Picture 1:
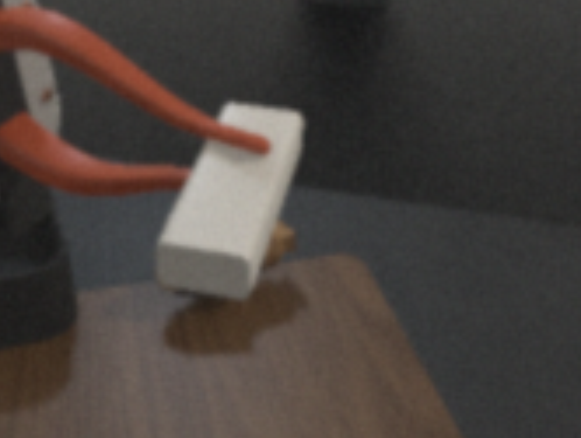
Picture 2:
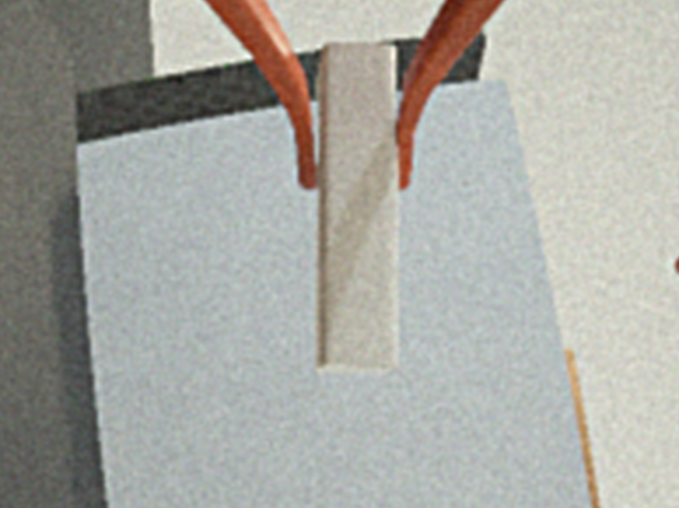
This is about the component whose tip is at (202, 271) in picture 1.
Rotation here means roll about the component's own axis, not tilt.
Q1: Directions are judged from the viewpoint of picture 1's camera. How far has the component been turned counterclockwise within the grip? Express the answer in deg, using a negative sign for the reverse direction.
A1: -5
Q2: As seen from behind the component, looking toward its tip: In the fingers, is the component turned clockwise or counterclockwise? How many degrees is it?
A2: Counterclockwise, 5 degrees
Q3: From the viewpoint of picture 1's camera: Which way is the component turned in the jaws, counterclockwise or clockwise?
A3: Clockwise
